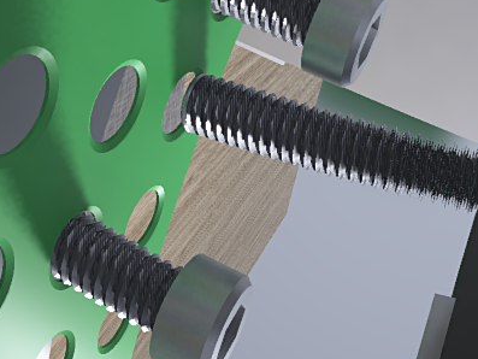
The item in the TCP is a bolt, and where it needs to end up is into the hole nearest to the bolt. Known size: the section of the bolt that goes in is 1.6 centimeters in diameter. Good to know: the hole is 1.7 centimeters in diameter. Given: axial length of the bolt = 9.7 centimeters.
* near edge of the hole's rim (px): (171, 99)
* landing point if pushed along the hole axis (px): (190, 99)
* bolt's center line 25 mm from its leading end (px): (284, 129)
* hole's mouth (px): (183, 105)
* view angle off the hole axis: 68°

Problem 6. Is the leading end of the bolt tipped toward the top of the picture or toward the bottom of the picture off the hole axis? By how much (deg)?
8° down

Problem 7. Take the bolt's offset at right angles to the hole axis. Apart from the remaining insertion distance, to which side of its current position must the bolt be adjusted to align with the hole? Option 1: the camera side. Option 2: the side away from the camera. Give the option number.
1
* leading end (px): (194, 101)

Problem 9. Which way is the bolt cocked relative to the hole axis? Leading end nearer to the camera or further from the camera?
further

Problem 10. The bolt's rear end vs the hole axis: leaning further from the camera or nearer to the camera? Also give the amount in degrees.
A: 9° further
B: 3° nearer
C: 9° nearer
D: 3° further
B
